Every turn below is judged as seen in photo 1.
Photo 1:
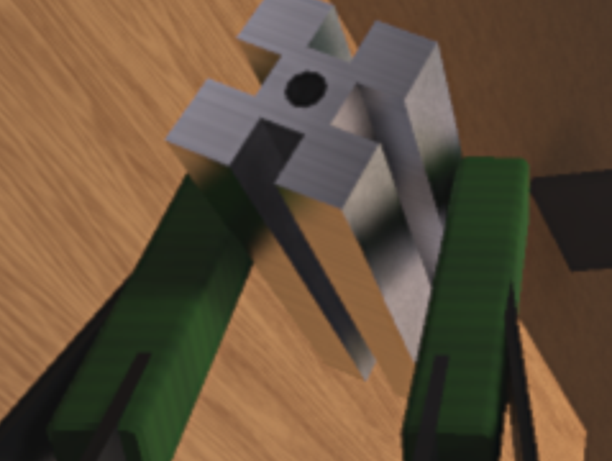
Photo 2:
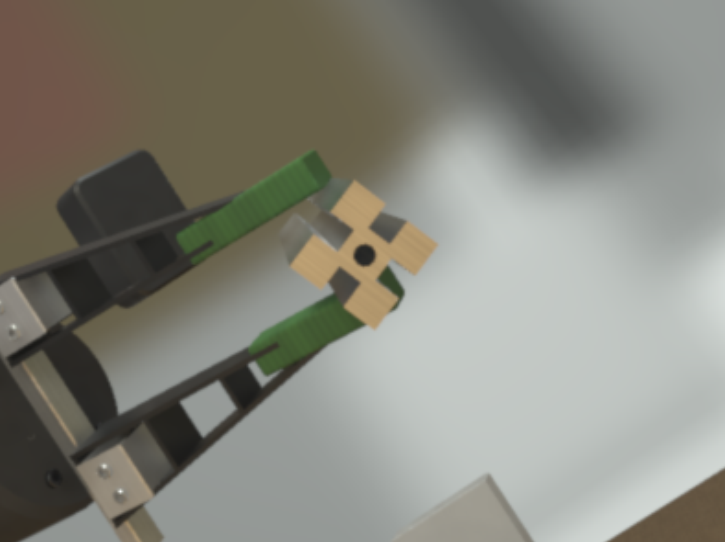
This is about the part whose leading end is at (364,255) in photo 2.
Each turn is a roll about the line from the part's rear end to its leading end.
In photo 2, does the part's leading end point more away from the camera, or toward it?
toward
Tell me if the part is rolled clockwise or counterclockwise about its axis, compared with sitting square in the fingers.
clockwise
